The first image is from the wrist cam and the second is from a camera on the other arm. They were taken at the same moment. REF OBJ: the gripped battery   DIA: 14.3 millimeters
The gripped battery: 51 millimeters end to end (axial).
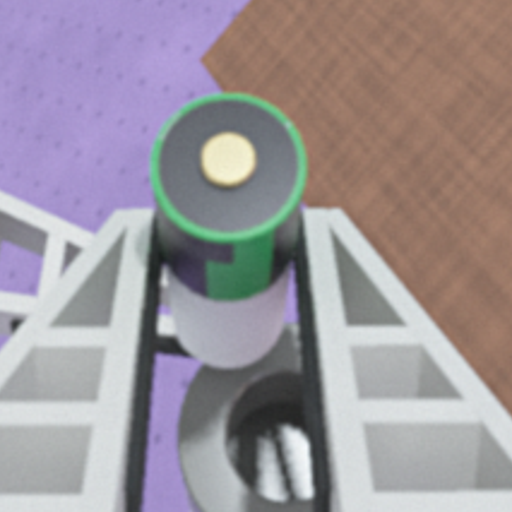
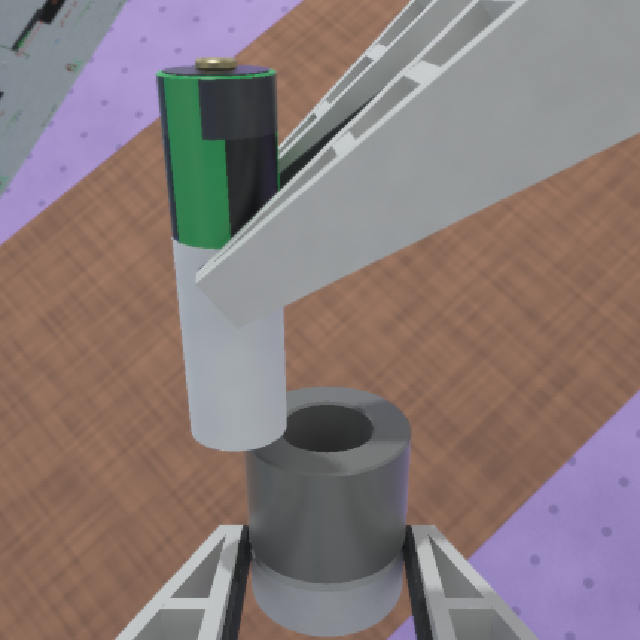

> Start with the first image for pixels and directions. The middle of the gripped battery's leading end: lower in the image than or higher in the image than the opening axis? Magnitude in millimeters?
14 mm higher

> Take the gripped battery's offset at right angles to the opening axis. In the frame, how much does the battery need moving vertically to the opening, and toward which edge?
14 mm, toward the bottom edge
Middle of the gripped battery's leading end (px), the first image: (228, 310)
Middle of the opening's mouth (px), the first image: (287, 434)
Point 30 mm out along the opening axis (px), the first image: (300, 382)
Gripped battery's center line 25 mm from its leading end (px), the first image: (228, 249)
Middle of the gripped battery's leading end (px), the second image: (239, 427)
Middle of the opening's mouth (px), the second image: (327, 425)
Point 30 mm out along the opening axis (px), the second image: (327, 249)
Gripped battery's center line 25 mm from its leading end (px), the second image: (229, 269)
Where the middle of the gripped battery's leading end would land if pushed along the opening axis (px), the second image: (241, 455)
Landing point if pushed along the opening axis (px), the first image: (228, 320)

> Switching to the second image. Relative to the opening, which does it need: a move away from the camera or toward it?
away

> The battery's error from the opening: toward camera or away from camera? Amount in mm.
Toward camera, 8 mm.
